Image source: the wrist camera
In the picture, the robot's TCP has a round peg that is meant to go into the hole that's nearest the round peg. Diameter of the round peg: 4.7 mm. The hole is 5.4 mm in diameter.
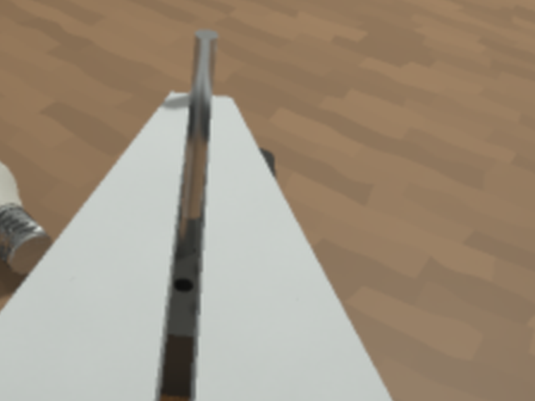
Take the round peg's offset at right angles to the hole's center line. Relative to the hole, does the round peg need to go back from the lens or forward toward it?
Back from the lens, 3.5 mm.
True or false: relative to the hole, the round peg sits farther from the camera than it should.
False
